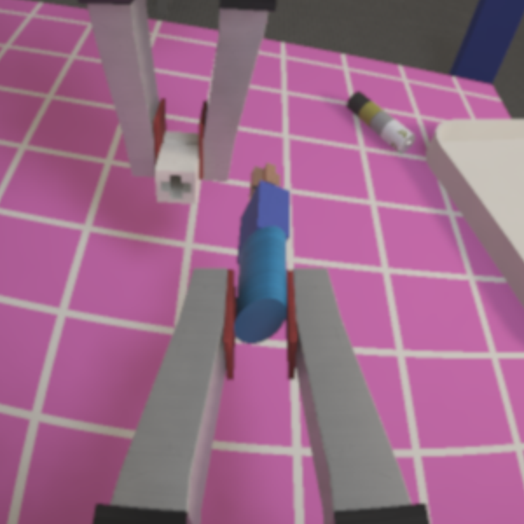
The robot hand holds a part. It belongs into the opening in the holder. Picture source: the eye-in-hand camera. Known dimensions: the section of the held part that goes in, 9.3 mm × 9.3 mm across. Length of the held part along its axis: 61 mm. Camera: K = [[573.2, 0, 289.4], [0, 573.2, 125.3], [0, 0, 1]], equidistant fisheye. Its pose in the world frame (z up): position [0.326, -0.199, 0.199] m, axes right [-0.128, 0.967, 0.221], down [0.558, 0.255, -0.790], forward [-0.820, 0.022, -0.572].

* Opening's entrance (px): [175, 187]
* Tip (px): [265, 173]
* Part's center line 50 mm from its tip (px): [261, 288]
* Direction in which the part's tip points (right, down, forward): [-0.01, -0.54, 0.84]
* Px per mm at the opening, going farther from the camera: 2.3
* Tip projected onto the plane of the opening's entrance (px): [265, 169]

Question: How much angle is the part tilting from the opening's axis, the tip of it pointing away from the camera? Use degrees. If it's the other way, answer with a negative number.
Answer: -1

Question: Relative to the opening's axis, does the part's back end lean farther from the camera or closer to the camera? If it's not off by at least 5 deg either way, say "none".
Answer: none

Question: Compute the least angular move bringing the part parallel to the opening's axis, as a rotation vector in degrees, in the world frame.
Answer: [0, -2, 1]

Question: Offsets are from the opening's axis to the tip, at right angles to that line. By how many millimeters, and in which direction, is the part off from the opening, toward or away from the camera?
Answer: 12.4 mm toward the camera

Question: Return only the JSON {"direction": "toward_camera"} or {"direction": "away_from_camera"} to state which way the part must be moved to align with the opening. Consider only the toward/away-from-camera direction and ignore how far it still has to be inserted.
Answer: {"direction": "away_from_camera"}

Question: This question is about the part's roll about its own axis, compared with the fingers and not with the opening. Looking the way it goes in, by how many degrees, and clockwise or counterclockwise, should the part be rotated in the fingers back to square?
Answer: It should be rotated 23° counterclockwise back to square.

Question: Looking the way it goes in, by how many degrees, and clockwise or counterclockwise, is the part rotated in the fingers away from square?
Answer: It's rotated 23° clockwise away from square.

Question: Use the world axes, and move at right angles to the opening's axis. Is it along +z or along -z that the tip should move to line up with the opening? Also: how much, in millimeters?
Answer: -z, 13.9 mm

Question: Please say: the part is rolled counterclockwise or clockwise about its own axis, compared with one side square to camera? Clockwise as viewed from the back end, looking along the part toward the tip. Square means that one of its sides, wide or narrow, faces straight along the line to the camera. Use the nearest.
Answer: Clockwise

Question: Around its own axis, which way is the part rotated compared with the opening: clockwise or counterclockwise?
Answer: Clockwise

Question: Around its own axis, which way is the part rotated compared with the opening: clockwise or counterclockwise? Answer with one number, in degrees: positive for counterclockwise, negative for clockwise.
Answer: -19
